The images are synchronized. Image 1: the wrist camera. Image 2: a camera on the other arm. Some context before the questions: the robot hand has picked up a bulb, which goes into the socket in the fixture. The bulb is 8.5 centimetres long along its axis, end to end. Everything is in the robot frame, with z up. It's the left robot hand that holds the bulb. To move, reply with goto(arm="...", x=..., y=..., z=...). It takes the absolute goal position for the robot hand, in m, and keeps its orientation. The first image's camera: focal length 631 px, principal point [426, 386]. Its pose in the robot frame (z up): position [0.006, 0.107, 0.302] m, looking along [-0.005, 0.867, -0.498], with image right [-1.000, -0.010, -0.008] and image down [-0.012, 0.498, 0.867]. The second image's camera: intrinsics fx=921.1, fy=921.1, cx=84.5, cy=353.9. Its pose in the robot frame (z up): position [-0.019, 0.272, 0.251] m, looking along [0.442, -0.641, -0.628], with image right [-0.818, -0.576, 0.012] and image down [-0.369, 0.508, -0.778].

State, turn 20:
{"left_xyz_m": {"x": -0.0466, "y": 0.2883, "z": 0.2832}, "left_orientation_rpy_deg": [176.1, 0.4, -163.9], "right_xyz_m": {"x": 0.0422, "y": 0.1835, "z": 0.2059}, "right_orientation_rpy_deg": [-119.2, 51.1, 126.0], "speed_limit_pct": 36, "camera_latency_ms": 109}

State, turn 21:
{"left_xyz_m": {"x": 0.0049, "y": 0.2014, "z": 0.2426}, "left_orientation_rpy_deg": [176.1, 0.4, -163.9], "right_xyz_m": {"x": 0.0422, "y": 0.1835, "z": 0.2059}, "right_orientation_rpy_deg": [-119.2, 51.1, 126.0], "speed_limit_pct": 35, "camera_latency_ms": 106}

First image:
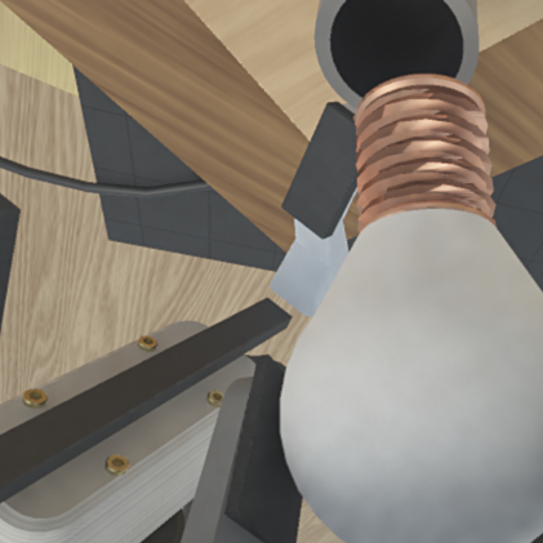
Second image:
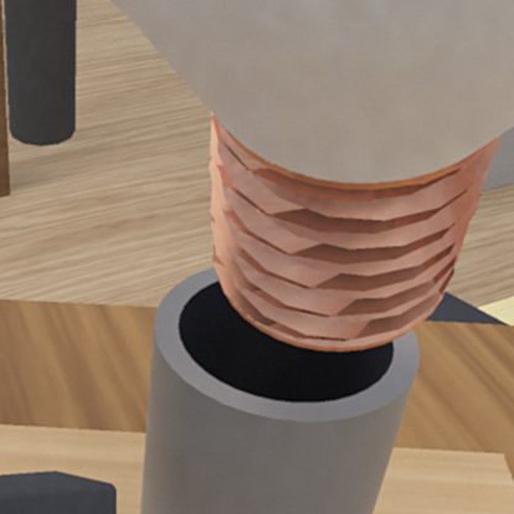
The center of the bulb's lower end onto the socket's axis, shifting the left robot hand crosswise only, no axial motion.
goto(arm="left", x=0.0098, y=0.1977, z=0.2426)
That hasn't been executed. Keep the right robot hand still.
goto(arm="right", x=0.0422, y=0.1835, z=0.2059)
